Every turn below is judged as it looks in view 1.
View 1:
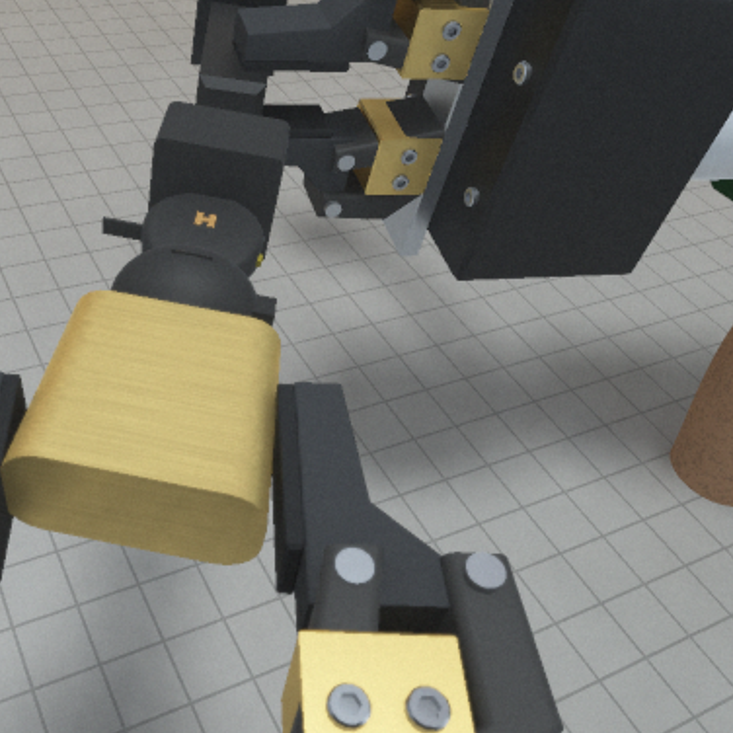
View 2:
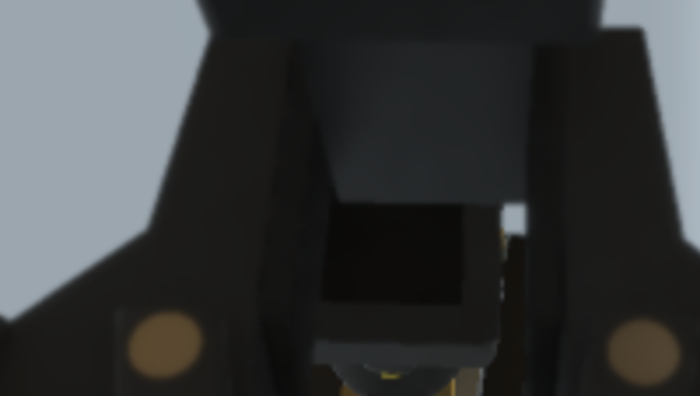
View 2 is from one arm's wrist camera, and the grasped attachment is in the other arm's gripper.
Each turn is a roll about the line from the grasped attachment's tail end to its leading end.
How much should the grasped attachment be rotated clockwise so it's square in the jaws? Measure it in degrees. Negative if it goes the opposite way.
-5
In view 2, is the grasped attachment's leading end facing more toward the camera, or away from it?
toward
